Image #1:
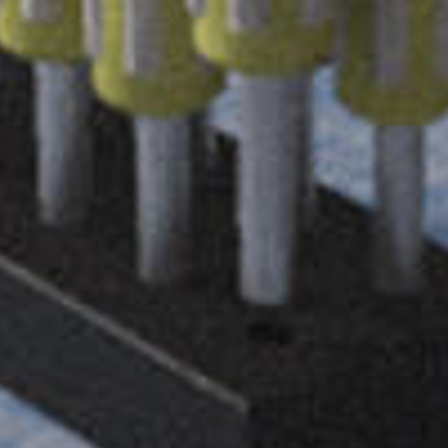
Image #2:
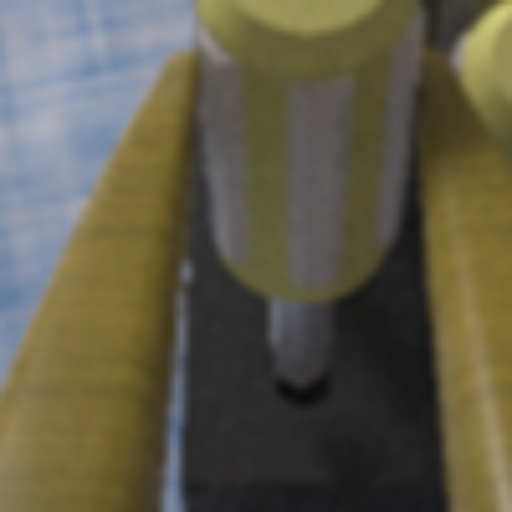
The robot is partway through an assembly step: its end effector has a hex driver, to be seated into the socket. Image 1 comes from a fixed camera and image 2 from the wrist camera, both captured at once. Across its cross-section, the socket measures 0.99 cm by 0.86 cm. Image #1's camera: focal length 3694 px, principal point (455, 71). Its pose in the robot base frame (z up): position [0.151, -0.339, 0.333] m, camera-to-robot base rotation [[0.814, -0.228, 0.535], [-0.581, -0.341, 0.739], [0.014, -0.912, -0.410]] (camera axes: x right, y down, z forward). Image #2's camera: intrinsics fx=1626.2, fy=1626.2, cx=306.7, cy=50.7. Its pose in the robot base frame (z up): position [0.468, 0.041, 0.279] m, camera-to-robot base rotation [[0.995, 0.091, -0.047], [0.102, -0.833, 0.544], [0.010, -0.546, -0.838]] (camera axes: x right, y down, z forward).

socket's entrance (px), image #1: (272, 332)
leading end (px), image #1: (267, 295)
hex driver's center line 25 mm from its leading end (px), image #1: (266, 165)
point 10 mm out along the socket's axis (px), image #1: (271, 281)
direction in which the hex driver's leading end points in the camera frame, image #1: [-0.01, 0.91, 0.41]
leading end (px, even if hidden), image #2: (300, 361)
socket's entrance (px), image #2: (304, 381)
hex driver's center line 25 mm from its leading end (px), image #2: (301, 295)
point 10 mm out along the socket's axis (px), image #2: (304, 357)
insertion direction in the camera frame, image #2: [-0.01, 0.55, 0.84]
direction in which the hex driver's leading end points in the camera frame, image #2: [-0.01, 0.55, 0.84]
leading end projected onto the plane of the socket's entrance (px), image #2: (300, 378)
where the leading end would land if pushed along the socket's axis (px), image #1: (267, 333)
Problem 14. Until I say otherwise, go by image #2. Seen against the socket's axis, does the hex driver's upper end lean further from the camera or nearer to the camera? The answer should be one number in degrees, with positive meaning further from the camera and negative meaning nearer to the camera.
0
